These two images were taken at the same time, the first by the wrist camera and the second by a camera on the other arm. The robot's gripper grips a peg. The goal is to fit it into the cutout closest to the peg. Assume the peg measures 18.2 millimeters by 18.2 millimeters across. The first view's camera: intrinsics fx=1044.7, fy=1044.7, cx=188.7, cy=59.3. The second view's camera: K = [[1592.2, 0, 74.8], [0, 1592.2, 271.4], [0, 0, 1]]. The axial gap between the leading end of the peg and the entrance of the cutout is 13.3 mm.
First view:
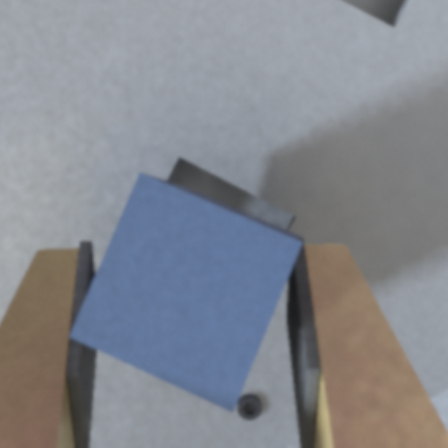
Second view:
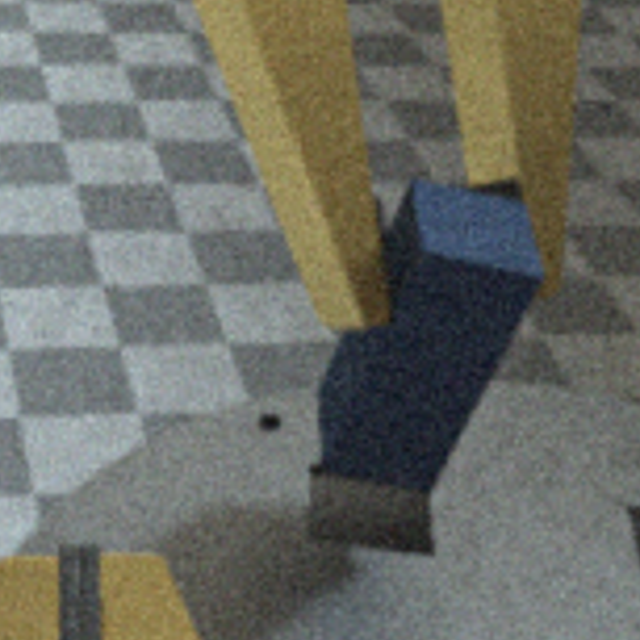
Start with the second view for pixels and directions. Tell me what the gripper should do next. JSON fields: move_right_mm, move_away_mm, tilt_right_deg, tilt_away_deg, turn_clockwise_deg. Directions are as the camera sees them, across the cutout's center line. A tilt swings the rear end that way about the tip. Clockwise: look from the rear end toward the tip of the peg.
{"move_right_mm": 1.8, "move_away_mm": 0.0, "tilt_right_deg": -11, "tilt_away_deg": 4, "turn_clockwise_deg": 5}

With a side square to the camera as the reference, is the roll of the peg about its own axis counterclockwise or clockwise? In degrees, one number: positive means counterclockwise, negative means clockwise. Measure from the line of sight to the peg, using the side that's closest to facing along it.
21

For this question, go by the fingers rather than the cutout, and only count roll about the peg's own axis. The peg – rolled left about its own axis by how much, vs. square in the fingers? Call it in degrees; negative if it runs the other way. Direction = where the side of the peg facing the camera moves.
24
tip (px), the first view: (219, 269)
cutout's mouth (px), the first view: (207, 245)
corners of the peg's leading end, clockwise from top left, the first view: (186, 186), (301, 236), (253, 355), (137, 303)
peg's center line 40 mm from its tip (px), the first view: (190, 286)
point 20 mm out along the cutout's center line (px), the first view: (210, 272)
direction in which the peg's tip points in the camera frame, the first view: [0.10, 0.15, 0.98]
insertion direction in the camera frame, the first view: [0.00, -0.01, 1.00]
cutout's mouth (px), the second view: (370, 507)
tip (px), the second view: (372, 442)
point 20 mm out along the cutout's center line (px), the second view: (390, 412)
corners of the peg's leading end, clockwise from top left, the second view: (316, 393), (419, 416), (430, 494), (321, 470)
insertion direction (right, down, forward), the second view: [-0.06, 0.85, 0.53]
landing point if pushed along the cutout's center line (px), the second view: (359, 505)
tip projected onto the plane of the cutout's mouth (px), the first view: (216, 251)

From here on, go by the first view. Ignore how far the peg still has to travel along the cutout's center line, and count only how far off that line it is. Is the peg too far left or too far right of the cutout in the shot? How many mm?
Right, 1.5 mm
